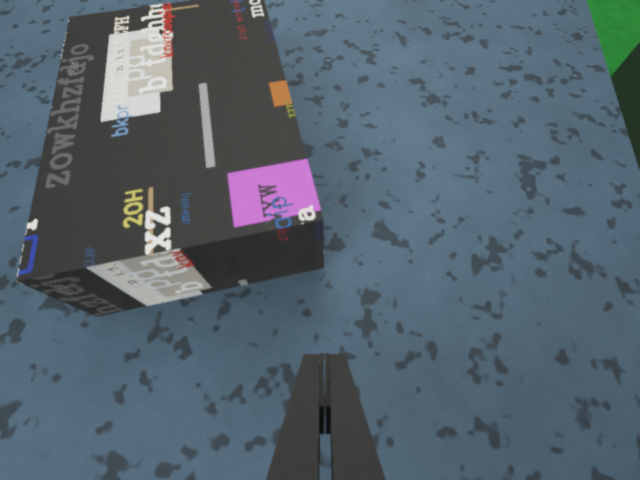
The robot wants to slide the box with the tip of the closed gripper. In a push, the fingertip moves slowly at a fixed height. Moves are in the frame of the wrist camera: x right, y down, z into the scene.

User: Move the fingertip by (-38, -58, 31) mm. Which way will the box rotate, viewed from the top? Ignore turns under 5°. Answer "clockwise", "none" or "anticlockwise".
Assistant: none
